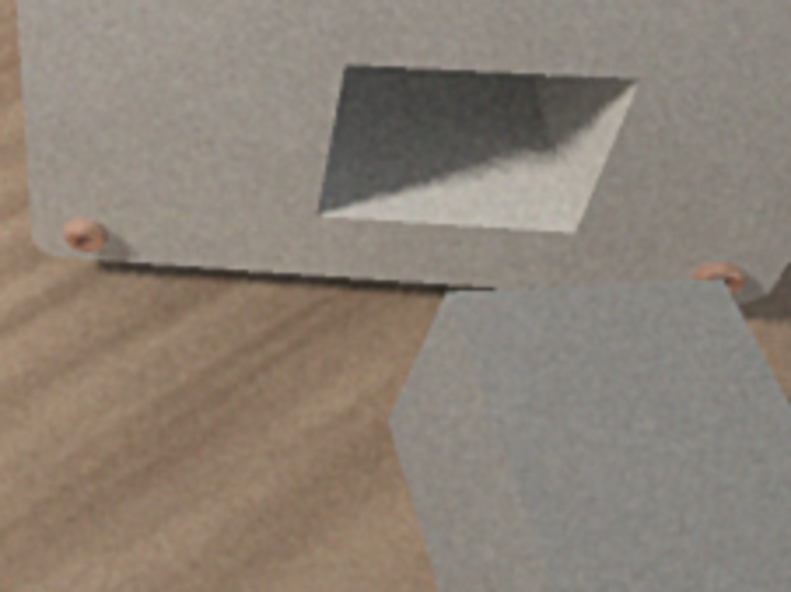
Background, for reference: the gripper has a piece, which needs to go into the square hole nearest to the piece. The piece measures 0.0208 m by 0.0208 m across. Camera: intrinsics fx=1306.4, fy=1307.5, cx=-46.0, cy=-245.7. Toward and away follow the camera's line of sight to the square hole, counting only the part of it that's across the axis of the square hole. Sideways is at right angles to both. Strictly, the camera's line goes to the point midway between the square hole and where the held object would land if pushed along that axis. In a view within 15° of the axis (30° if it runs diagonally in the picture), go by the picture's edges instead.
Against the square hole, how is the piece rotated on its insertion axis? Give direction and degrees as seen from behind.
Clockwise 4°
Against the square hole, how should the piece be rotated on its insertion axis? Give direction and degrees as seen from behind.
Anticlockwise 4°
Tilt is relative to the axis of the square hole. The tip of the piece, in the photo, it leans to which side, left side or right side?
left
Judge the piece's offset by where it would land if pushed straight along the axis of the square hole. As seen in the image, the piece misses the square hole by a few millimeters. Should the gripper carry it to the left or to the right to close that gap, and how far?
To the left, 2.8 mm
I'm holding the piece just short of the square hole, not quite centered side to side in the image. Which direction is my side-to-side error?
Rightward.
